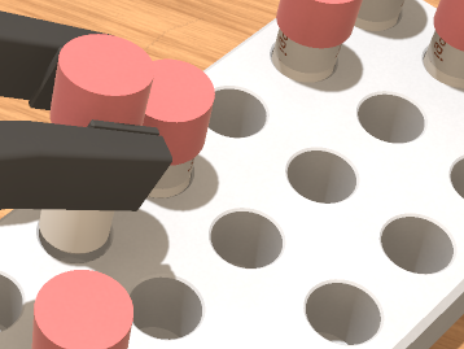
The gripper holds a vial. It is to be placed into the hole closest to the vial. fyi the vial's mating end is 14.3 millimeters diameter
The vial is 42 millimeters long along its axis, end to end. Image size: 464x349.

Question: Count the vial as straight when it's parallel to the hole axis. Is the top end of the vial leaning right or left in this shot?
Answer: Right.

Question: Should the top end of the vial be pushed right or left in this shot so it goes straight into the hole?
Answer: Left.

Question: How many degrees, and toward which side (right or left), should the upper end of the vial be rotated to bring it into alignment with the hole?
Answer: 4° to the left

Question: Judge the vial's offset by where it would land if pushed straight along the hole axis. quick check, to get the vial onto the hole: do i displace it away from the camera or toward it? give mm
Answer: away from the camera, 1.2 mm

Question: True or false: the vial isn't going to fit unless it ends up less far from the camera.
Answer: False

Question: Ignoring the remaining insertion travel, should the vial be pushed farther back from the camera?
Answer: Yes.

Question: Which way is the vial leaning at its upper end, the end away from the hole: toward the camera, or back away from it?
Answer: Back away from it

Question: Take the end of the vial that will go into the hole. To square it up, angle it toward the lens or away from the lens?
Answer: Away from the lens
